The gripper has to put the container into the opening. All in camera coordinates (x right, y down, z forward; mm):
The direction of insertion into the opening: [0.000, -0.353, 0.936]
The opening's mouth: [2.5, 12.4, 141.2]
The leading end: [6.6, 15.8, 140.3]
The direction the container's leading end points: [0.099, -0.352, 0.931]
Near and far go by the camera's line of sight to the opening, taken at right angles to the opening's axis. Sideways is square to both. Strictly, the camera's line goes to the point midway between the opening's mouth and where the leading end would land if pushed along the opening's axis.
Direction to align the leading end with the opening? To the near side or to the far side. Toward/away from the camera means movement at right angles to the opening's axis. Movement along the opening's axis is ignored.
near side
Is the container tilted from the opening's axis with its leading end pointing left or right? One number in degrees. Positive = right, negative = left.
5.7
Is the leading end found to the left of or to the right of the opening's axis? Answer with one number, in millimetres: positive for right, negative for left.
4
